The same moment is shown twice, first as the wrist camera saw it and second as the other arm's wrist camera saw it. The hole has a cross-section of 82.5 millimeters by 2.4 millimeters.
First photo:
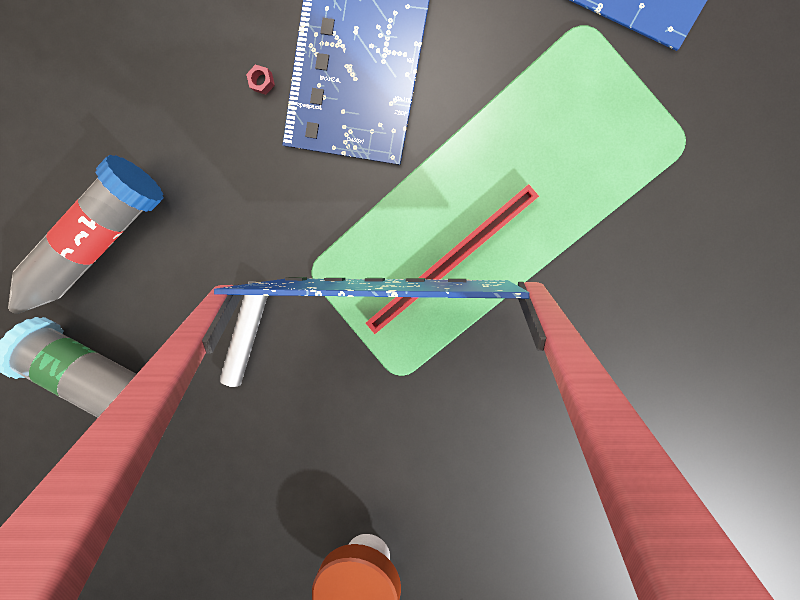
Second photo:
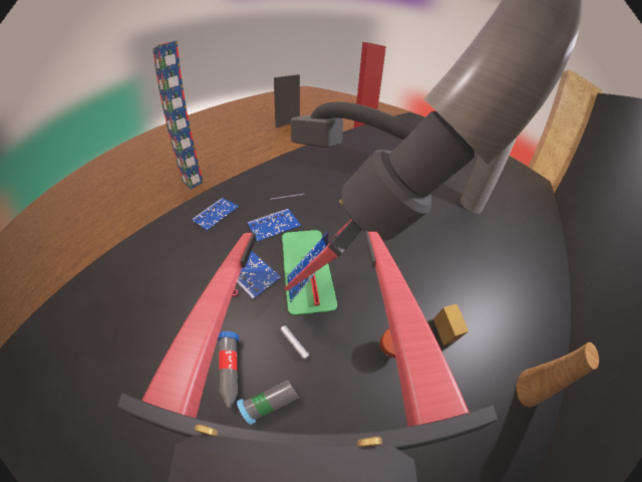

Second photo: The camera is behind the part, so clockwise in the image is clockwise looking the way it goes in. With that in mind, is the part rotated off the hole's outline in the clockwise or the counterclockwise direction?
It's rotated off in the clockwise direction.
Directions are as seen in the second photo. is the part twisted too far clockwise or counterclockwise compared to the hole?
clockwise
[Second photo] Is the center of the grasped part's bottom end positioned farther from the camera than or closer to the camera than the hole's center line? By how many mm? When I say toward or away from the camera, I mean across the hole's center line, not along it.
Closer, 19.6 mm
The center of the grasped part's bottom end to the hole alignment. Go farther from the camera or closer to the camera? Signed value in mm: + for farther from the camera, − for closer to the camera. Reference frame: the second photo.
19.6
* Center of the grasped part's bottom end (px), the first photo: (394, 281)
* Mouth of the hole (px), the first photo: (448, 262)
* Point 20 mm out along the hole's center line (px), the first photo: (446, 263)
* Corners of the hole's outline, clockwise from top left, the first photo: (373, 321), (525, 193), (529, 197), (377, 326)
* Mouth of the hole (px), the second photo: (312, 276)
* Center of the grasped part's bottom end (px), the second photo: (309, 279)
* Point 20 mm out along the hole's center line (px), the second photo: (313, 268)
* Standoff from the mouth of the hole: 21.2 mm
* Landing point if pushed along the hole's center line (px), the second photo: (309, 288)
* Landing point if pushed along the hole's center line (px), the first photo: (402, 277)
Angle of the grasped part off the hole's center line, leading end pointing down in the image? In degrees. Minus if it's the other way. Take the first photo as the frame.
0
